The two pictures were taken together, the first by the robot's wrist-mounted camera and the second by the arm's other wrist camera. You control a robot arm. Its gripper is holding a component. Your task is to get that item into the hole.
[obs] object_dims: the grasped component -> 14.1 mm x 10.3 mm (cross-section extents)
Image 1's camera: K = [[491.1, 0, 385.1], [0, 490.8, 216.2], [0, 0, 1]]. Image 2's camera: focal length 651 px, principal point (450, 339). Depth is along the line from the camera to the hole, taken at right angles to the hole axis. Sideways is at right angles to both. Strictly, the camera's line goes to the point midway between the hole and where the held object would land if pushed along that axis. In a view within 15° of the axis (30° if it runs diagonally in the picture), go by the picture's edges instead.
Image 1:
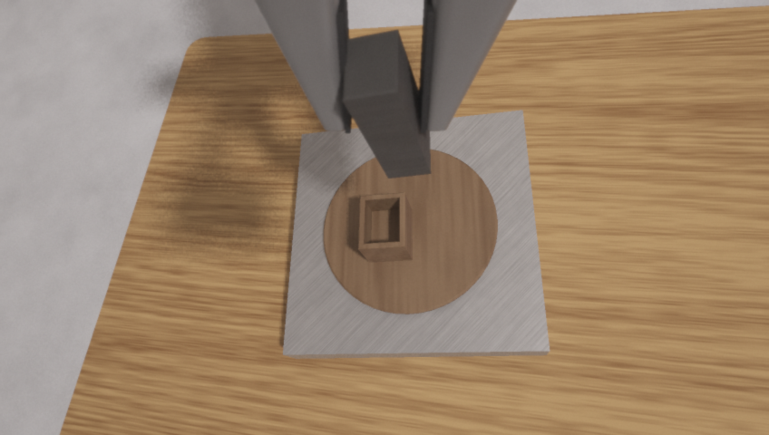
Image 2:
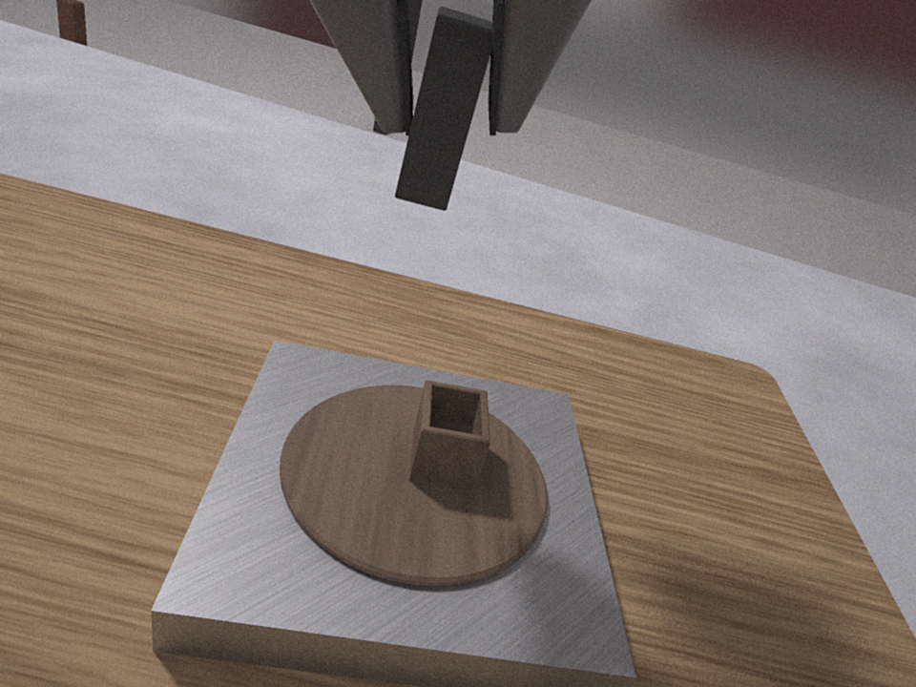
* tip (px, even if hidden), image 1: (409, 151)
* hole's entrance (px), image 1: (381, 219)
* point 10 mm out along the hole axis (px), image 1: (374, 208)
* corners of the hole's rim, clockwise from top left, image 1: (364, 199), (399, 197), (399, 241), (363, 243)
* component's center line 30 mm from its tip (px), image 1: (374, 72)
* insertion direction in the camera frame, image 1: [0.21, 0.37, 0.90]
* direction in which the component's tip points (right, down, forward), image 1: [0.26, 0.37, 0.89]
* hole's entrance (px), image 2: (456, 408)
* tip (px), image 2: (421, 193)
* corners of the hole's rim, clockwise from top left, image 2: (432, 384), (480, 393), (482, 435), (430, 425)
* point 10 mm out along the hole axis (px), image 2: (466, 375)
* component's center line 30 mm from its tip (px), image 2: (462, 34)
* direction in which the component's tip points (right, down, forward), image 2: [-0.26, 0.82, 0.51]
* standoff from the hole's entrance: 49.5 mm
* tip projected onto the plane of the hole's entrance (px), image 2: (382, 388)
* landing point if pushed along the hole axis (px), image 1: (434, 224)
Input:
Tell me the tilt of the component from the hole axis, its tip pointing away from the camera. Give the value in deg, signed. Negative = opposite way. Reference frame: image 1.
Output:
-1.4
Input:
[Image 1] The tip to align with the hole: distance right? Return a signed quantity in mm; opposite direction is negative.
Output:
-15.5
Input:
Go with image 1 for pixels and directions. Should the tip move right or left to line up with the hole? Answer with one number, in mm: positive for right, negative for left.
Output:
-15.5
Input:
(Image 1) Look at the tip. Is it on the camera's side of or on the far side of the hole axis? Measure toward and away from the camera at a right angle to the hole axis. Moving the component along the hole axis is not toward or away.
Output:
camera's side
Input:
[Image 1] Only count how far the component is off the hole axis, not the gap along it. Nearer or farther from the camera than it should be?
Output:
nearer
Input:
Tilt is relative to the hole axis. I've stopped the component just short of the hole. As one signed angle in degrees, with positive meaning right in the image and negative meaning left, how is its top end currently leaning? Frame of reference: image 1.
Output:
-2.7°
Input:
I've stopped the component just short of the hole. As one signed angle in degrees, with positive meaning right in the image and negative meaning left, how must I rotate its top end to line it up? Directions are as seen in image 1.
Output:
2.7°
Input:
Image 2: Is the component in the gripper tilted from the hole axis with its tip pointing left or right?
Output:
left
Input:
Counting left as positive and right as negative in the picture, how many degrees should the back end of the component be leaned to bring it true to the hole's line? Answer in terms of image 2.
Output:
3.0°
